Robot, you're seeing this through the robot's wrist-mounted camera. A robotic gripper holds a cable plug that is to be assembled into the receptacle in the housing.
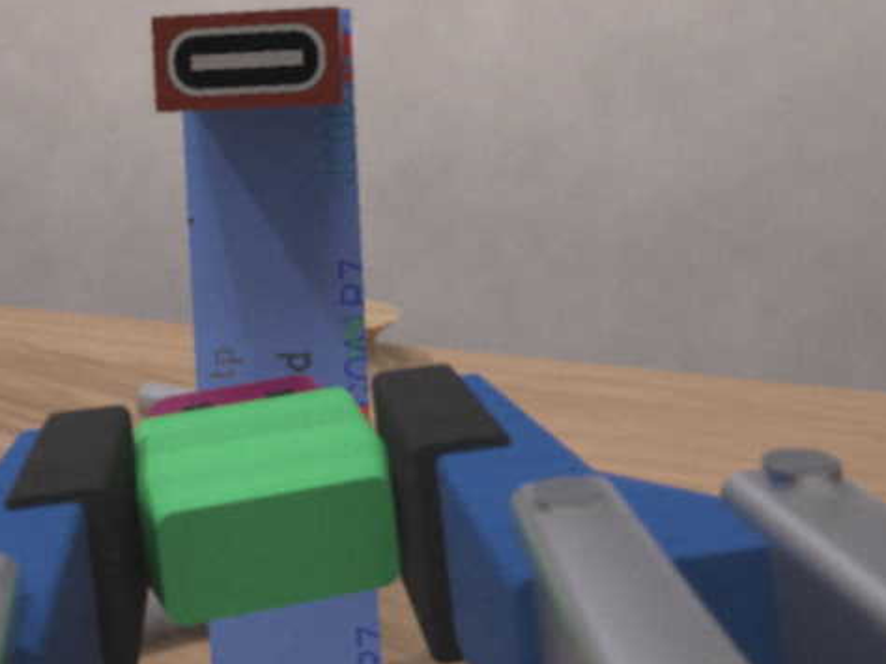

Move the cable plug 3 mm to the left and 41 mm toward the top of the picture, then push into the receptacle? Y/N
No. Swing the cable plug's tail end 14 deg to the left and 2 deg toward the top of the picture, pivoting on its leading end. Turn it 4 deg clockwise, as seen from its tail end. Then make that move, and push it straight in.
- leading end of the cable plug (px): [236, 415]
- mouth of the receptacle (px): [246, 60]
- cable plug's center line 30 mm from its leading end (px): [280, 548]
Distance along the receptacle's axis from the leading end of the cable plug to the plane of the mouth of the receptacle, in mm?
Can't tell exactly from nearly end-on: roughly 26 to 42 mm. A look from the side would settle it.
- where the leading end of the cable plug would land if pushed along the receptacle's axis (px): [264, 335]
